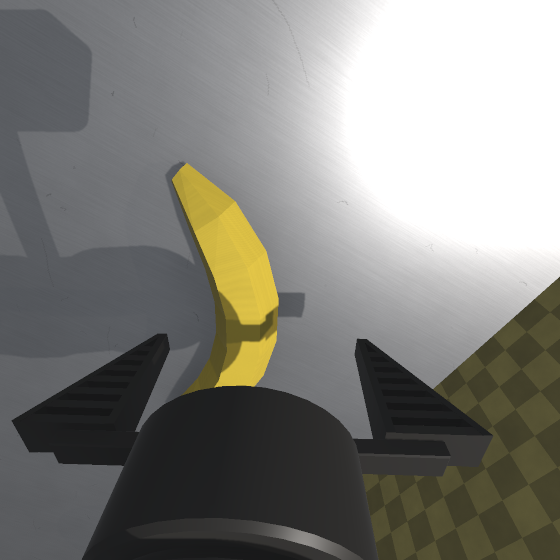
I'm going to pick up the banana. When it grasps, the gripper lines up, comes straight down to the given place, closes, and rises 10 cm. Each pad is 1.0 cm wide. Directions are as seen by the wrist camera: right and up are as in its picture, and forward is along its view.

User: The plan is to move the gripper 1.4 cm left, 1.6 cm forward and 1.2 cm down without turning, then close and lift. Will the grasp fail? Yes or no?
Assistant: Yes

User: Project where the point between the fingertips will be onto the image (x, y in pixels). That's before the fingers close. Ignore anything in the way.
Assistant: (237, 361)

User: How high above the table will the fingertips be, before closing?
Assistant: 3.8 cm

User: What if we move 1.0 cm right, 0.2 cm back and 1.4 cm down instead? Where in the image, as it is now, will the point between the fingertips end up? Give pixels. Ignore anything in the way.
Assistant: (281, 374)

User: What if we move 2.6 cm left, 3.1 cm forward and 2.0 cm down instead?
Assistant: (219, 369)

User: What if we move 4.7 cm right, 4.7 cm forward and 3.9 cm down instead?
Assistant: (341, 391)

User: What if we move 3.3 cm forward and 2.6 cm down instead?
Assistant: (265, 378)

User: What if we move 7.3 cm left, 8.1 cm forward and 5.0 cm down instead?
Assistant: (167, 391)

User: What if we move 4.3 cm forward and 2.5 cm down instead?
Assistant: (265, 371)

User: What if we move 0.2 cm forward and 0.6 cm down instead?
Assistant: (261, 356)
